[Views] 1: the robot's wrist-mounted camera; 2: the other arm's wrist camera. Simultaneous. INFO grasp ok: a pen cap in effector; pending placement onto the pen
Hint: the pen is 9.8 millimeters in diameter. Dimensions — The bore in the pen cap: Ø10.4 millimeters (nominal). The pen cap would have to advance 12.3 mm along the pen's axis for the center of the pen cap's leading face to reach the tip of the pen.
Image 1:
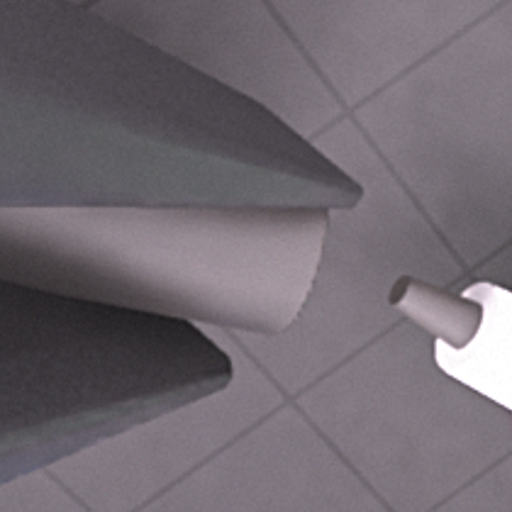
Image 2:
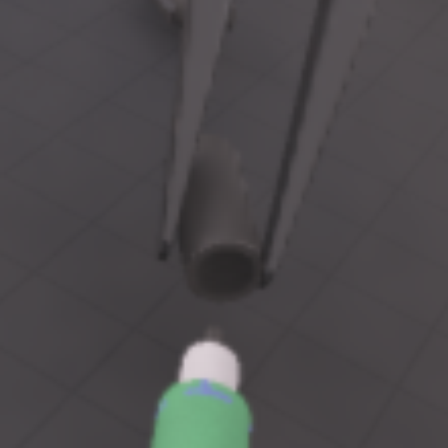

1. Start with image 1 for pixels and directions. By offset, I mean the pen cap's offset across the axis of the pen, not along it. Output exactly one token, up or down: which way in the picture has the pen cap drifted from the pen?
down
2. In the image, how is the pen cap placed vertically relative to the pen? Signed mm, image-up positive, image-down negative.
-1 mm
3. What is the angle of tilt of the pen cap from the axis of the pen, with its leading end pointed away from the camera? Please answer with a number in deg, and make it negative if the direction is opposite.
-1
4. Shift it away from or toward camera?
Away
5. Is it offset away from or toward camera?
Toward
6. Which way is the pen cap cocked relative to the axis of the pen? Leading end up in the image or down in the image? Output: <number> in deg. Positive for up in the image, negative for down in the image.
14
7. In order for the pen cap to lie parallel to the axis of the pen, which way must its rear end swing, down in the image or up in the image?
up
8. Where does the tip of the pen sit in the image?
(399, 290)
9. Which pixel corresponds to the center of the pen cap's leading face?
(292, 249)
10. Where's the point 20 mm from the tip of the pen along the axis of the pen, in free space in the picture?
(205, 186)
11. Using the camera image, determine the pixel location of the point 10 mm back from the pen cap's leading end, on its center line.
(173, 222)
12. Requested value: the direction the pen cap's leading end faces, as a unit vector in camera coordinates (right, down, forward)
[0.84, 0.23, 0.50]
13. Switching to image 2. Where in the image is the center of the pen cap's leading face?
(225, 272)
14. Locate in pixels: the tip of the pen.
(214, 334)
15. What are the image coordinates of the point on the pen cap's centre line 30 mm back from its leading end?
(202, 168)
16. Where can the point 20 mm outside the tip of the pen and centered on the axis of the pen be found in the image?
(223, 265)
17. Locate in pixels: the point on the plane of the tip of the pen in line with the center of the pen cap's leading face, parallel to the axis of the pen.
(220, 316)
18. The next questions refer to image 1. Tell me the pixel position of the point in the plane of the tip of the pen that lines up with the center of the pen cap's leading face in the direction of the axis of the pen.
(410, 311)
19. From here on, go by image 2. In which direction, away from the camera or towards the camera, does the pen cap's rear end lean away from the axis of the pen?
towards
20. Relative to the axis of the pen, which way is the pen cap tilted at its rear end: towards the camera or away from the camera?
towards
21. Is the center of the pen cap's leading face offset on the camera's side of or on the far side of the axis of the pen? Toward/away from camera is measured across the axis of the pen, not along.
camera's side
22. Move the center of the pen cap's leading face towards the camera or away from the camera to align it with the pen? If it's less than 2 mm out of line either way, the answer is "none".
away
